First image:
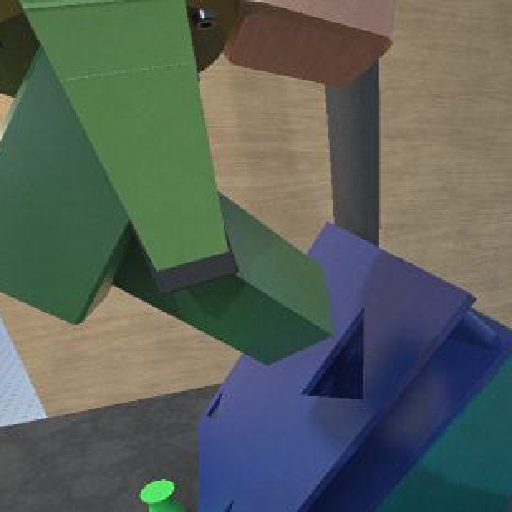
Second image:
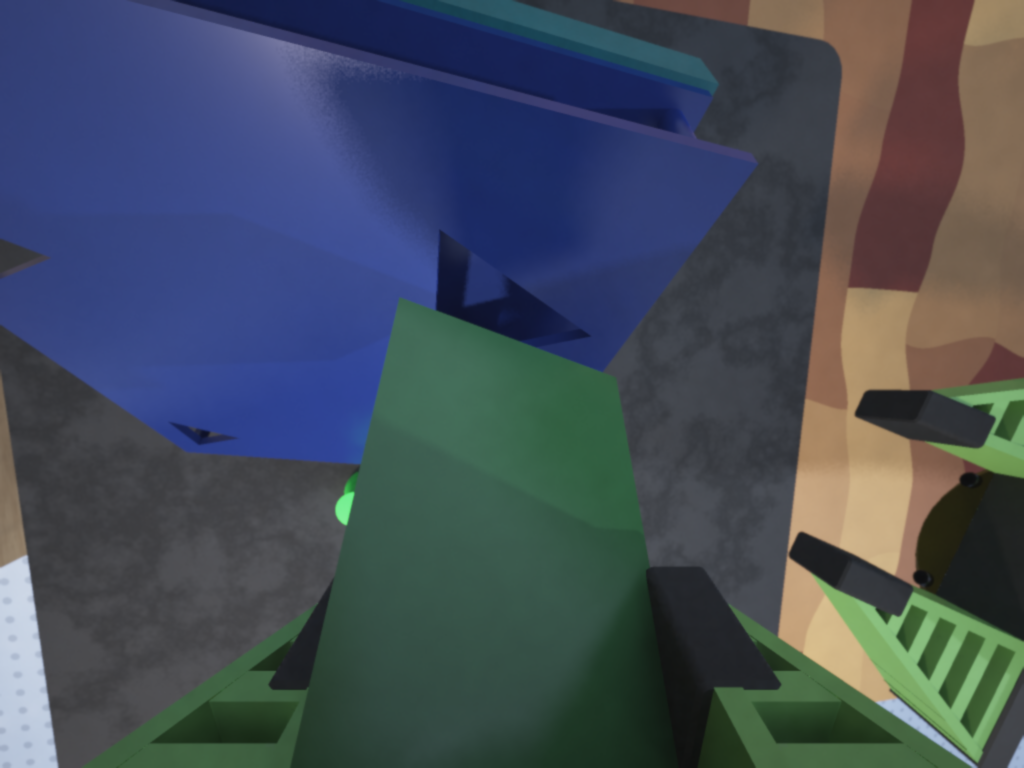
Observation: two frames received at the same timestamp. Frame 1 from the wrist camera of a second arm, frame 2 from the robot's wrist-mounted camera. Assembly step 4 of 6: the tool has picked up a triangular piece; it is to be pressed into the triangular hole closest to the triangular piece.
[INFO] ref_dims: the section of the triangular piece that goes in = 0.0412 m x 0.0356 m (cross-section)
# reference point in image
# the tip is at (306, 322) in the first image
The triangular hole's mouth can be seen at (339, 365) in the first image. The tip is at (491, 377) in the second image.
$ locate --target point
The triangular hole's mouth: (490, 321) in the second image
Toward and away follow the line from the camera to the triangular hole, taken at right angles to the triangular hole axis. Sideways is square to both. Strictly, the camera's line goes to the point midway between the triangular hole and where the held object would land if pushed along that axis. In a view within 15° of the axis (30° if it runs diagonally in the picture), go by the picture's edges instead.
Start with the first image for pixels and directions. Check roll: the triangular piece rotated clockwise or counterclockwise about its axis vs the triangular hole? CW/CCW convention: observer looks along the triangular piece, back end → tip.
counterclockwise
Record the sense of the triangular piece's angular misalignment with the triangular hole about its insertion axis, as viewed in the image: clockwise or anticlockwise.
anticlockwise
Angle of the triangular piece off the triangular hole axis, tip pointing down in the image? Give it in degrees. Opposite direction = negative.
0.0
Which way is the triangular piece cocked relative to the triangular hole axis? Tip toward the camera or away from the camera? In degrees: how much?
0.0°
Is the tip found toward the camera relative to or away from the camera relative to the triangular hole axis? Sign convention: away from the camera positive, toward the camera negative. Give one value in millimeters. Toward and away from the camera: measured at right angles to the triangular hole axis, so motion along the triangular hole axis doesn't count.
-1.2
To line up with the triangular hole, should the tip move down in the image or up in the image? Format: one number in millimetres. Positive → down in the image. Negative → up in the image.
+6.9
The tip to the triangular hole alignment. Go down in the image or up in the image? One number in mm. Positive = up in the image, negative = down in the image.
-6.9
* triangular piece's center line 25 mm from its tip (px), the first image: (241, 282)
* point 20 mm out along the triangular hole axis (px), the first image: (295, 339)
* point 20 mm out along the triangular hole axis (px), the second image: (486, 394)
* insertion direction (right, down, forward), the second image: [0.00, -0.85, 0.53]
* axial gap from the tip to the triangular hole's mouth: 20.4 mm
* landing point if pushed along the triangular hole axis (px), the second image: (494, 300)
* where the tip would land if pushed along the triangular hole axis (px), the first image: (350, 350)
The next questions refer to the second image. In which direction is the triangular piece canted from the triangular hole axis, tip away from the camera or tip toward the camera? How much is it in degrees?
0.0°
